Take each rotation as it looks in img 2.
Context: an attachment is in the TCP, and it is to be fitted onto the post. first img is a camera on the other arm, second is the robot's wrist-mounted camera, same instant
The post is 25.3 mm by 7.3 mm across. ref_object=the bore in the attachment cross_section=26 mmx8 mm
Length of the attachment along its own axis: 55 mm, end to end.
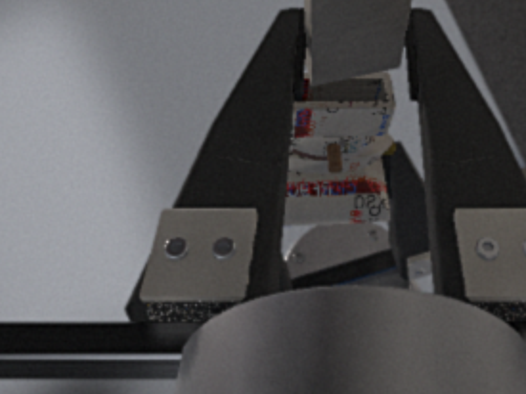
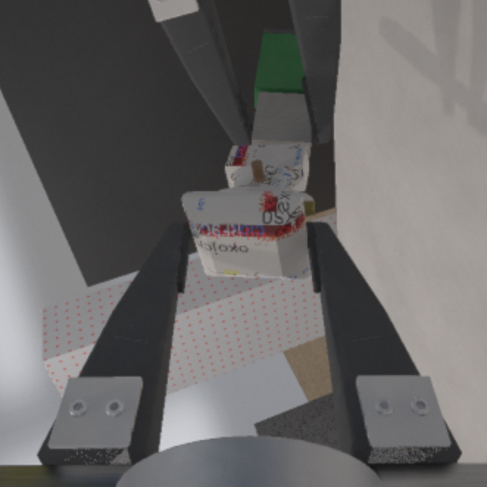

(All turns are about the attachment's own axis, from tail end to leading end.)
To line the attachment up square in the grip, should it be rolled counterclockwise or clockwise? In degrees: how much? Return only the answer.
clockwise, 9.4 degrees

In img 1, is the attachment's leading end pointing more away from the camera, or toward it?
toward
